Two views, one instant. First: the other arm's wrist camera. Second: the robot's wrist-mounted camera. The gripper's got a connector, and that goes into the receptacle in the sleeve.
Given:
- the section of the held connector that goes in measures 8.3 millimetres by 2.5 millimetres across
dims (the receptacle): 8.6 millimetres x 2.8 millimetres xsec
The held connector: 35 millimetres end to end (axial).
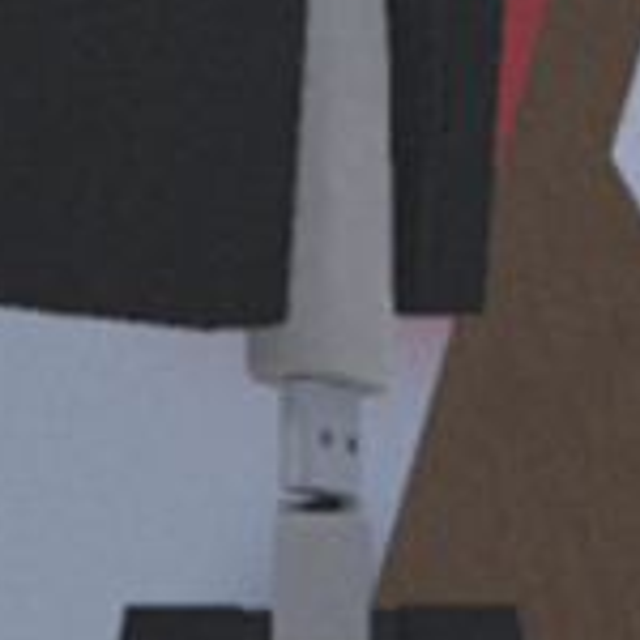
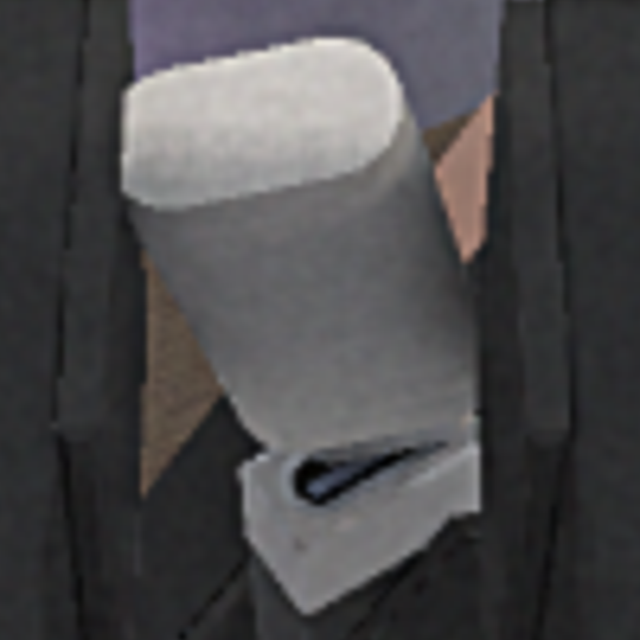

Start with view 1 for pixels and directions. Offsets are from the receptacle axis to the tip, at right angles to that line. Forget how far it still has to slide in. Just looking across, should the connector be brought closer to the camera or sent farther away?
farther away
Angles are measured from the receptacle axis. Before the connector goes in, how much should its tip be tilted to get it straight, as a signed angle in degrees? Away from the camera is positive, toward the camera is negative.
+11°
